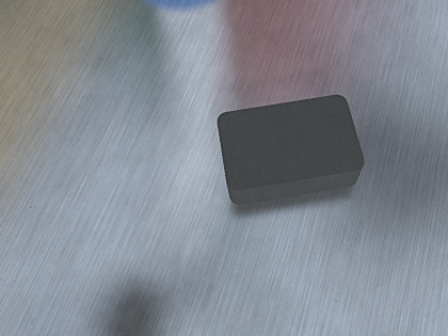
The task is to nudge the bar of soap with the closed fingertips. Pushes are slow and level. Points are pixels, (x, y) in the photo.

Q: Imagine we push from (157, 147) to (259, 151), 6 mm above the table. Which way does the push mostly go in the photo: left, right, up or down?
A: right

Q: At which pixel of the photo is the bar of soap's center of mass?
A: (288, 149)

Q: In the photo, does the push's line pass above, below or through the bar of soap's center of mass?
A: Through it

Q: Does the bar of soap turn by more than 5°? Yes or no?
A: No
